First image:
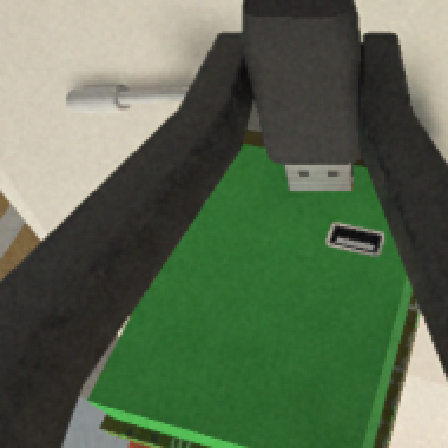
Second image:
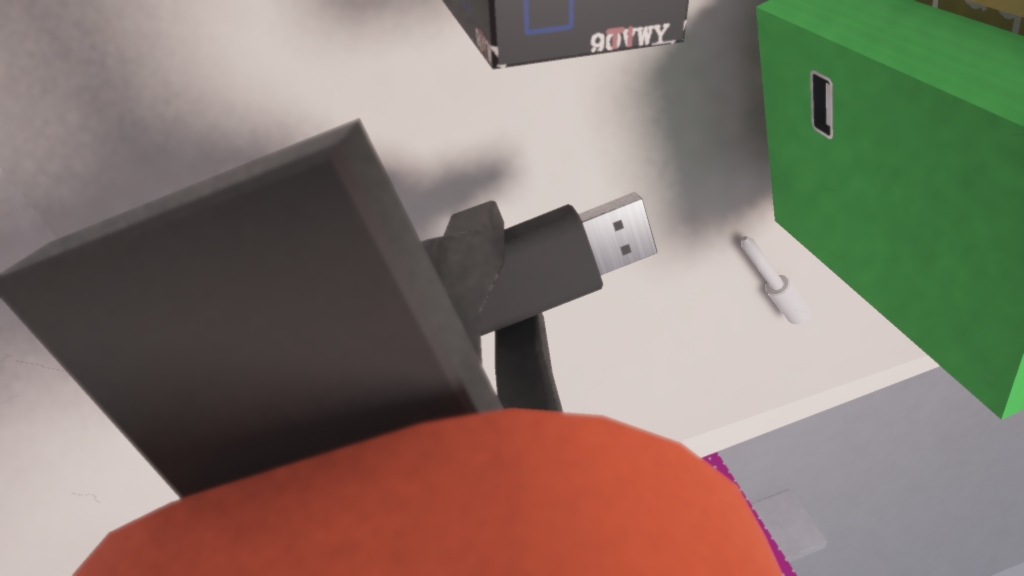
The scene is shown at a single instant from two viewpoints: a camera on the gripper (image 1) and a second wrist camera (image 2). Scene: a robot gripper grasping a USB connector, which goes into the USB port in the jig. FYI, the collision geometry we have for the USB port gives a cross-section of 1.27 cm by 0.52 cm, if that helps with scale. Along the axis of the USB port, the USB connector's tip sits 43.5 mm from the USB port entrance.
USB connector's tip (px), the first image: (321, 181)
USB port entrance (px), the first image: (355, 239)
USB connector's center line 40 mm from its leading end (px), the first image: (300, 25)
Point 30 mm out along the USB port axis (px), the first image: (341, 175)
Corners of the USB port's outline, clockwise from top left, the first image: (334, 224), (382, 235), (377, 253), (328, 243)
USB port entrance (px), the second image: (821, 105)
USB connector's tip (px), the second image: (646, 222)
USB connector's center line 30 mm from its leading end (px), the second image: (500, 280)
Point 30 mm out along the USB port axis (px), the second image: (687, 170)
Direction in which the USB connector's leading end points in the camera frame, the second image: [0.93, -0.37, -0.04]
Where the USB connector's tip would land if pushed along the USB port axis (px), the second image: (855, 121)
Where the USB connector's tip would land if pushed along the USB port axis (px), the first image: (347, 275)
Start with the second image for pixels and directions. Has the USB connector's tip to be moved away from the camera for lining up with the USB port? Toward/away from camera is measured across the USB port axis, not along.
Yes
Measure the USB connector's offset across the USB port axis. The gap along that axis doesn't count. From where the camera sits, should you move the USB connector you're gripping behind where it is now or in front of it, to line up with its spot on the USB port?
Behind
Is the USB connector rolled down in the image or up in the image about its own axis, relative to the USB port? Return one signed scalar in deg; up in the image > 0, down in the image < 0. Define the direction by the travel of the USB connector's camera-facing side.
14.7
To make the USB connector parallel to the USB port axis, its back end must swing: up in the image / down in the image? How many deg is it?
Down, 4.3°
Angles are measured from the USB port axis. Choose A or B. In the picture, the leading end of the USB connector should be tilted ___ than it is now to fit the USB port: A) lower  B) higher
B
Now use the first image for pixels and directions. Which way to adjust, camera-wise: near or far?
Far.
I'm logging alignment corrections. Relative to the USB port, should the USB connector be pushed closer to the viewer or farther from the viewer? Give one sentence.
It should be pushed farther from the viewer.
